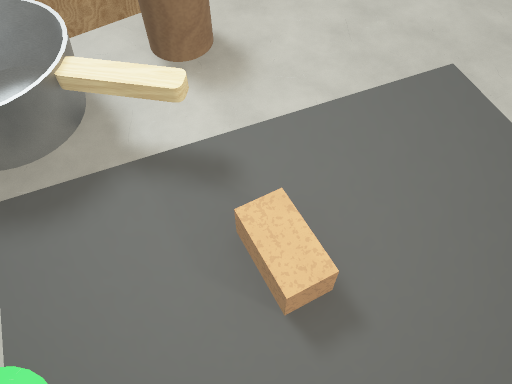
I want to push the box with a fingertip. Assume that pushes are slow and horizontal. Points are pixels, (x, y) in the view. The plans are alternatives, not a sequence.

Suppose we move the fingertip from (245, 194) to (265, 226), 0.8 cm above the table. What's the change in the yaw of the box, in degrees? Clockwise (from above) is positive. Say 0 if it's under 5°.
0

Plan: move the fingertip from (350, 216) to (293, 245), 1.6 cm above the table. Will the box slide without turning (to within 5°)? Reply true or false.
true

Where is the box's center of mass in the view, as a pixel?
(283, 249)

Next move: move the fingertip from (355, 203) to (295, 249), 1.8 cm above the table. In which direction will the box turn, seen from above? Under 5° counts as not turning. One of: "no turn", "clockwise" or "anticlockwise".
clockwise

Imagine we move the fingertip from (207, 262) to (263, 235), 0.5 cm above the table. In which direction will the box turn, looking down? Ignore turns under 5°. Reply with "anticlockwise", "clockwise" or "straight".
clockwise

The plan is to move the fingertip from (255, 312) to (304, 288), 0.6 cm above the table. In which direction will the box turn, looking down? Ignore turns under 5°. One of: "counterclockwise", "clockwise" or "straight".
counterclockwise

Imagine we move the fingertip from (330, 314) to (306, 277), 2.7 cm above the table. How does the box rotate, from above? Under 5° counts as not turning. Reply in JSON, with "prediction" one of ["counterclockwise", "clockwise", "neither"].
{"prediction": "neither"}

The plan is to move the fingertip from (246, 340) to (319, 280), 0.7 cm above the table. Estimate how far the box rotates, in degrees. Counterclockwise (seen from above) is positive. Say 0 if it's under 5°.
44

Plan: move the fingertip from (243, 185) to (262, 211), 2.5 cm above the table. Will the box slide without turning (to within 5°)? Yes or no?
Yes

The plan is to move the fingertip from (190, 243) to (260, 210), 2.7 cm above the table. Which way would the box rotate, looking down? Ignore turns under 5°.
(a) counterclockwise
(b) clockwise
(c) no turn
b

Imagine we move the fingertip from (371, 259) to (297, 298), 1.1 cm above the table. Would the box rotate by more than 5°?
Yes

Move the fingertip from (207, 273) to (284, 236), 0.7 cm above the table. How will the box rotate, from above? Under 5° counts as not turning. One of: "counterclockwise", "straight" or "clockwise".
clockwise

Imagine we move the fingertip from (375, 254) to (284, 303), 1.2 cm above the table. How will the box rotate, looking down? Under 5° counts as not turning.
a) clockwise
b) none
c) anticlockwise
a
